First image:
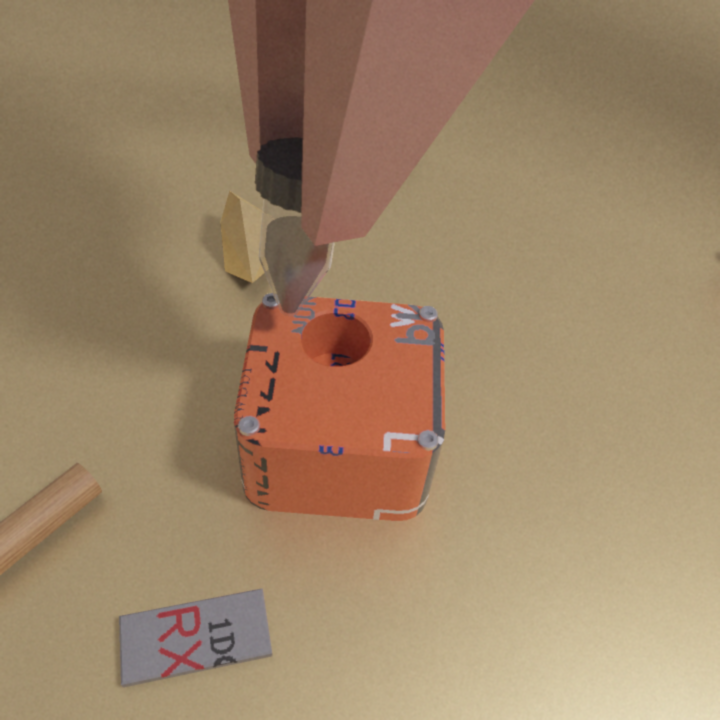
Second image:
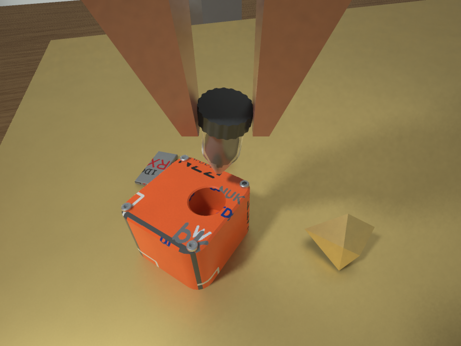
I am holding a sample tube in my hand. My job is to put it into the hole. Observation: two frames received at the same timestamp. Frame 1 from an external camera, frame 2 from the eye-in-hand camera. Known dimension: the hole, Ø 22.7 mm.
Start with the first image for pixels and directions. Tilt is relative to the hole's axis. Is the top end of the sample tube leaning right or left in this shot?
Right.
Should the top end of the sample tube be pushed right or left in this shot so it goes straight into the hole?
Left.
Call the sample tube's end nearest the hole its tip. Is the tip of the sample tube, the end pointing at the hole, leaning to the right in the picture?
No
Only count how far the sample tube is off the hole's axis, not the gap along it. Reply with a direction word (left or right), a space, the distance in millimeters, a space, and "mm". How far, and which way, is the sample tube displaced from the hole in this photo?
left 15.0 mm
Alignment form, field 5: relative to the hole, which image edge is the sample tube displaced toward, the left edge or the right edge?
Left edge
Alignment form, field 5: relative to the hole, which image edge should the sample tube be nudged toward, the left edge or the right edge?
Right edge
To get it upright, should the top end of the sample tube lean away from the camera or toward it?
toward
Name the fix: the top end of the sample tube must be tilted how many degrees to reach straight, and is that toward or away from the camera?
12 degrees toward the camera
